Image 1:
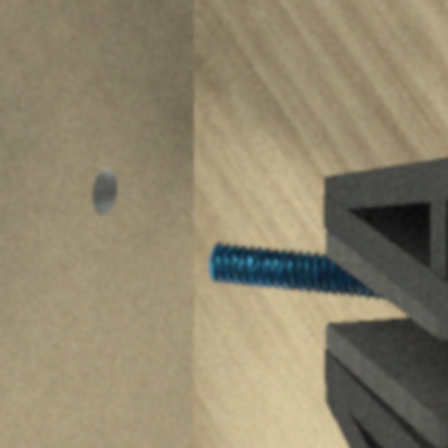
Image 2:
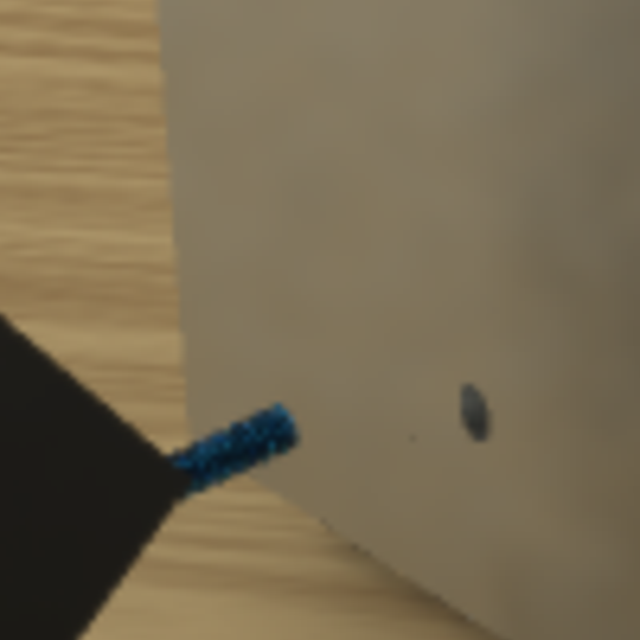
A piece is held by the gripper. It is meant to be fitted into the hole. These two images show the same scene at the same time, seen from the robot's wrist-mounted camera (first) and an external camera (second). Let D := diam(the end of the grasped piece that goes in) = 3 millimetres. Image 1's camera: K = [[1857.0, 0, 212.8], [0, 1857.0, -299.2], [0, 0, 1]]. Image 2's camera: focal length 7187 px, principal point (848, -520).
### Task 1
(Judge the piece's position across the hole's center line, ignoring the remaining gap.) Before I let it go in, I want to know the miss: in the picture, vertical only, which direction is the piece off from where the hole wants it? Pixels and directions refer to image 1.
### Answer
Down

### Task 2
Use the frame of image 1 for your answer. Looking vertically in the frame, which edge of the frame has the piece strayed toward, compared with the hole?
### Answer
The bottom edge

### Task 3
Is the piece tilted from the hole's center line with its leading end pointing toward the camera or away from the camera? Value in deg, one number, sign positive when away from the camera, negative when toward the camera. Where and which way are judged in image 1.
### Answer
-10
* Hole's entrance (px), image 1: (104, 191)
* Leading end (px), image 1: (214, 262)
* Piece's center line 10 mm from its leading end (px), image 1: (343, 275)
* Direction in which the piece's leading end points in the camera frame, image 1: [-0.94, 0.01, 0.34]
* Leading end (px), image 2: (287, 425)
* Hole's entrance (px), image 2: (474, 413)
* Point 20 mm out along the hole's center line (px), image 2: (174, 499)
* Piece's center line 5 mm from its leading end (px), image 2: (213, 459)
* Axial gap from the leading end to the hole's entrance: 10 mm
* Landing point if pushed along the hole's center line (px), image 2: (439, 382)
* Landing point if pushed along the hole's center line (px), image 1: (100, 246)

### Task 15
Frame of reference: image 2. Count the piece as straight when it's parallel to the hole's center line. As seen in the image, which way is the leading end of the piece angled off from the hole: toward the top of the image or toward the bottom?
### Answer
top

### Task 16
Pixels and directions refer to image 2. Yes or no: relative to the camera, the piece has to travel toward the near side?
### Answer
Yes

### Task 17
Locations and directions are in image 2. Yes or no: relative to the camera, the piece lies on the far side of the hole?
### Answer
Yes
